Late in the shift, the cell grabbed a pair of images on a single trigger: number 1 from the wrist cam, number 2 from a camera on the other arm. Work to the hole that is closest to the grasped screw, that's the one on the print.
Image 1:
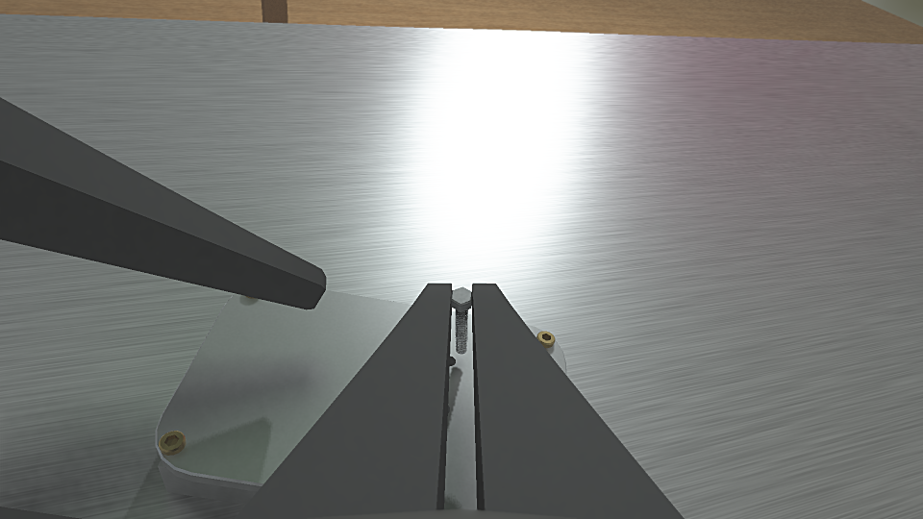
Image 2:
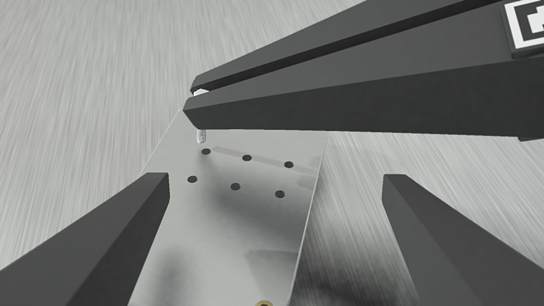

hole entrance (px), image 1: (449, 360)
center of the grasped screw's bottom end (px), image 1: (461, 349)
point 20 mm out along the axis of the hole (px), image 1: (461, 305)
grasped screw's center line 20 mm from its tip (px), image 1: (461, 301)
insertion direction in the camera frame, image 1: [-0.14, 0.75, 0.65]
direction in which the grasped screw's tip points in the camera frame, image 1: [0.00, 0.66, 0.75]
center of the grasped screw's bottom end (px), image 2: (201, 140)
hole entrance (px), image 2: (206, 151)
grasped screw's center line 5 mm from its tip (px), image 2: (201, 131)
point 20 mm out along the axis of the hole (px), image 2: (200, 103)
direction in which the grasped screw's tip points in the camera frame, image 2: [-0.12, 0.62, 0.78]
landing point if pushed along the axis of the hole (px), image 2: (202, 145)
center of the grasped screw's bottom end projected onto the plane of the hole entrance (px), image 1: (460, 355)
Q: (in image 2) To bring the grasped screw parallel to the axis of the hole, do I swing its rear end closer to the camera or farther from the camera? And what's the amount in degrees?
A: farther, 10.5°
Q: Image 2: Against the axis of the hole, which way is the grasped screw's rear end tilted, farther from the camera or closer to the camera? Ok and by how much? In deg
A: closer, 10.5°
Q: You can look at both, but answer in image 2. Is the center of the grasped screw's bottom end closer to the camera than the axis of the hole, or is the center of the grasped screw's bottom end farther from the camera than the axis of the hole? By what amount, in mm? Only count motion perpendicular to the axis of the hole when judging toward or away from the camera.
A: farther, 3.2 mm
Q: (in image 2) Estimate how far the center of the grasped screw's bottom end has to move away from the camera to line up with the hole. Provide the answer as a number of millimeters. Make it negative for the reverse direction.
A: -3.2
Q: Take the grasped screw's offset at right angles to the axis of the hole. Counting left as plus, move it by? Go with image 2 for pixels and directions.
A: -1.1 mm
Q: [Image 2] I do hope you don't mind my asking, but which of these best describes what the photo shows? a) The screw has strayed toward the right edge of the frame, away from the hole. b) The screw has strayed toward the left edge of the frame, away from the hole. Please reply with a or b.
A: b
